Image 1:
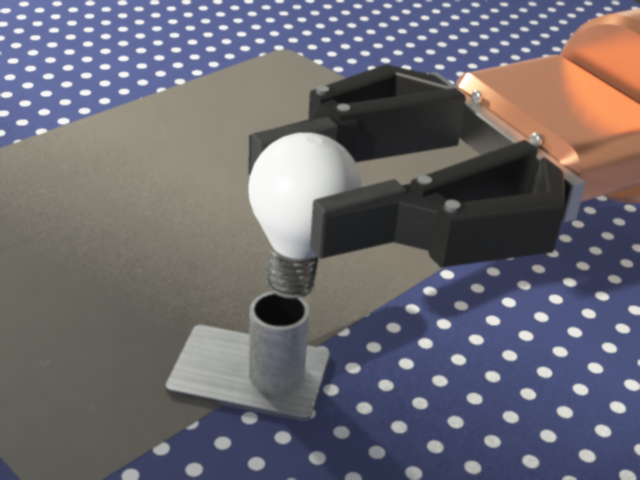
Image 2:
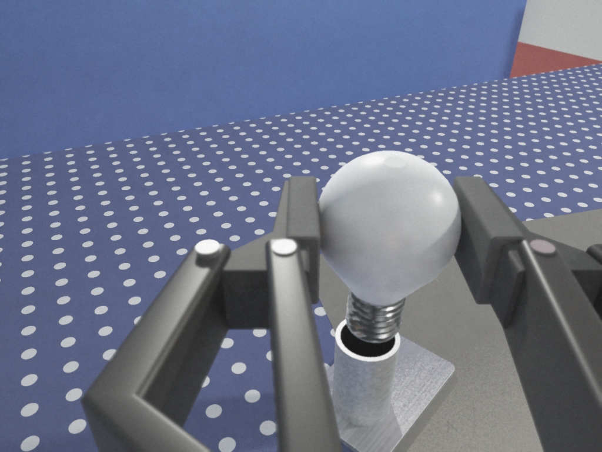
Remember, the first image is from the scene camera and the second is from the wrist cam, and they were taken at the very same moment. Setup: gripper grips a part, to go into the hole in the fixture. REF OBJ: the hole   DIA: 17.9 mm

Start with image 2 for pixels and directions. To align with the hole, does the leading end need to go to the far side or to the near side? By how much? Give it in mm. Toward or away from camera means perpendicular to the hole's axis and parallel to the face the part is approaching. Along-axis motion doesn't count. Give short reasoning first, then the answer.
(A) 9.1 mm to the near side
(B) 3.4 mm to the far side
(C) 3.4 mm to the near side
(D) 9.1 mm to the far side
Image 2: leading end at (372, 322), hole at (367, 336)
Image 1: leading end at (289, 284), hole at (279, 309)
Let g be the gap along the axis, d the offset away from image 2's camera, and s the offset to the right in image 2
s ≈ 1.2 mm
In image 2 it looks 4.5 mm out along the axis: 0.72 g + 0.7 d = 4.5
In image 1 it looks 2.9 mm across the axis (right is positive): -0.95 d - 0.3 s = 2.9
Solving: g = 9.6 mm, d = -3.4 mm
So: B
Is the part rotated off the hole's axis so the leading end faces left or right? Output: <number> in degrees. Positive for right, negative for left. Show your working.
Leading end at (372, 322)
50 mm back along its center line: (391, 185)
If it were straight, that would be at (388, 174)
The difference has a component of 4.1 px right
At about 4.1 px/mm, that's 4.1 / 4.1 = 1.0 mm
Its top leans asin(1.0 / 50) = 1° that way, so its leading end points left
So: -1
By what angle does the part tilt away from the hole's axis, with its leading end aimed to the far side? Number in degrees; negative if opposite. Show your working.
Leading end at (372, 322)
50 mm back along its center line: (391, 185)
If it were straight, that would be at (388, 174)
The difference has a component of 9.6 px to the near side
At about 1.78 px/mm, that's 9.6 / 1.78 = 5.4 mm
Its top leans asin(5.4 / 50) = 6° that way, so its leading end points to the far side
So: +6
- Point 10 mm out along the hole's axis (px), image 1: (280, 287)
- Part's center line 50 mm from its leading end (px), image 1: (310, 158)
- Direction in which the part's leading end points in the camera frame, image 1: [-0.15, 0.83, 0.54]
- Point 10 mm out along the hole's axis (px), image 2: (369, 313)
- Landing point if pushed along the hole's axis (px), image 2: (370, 344)
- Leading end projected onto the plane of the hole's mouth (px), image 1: (288, 306)
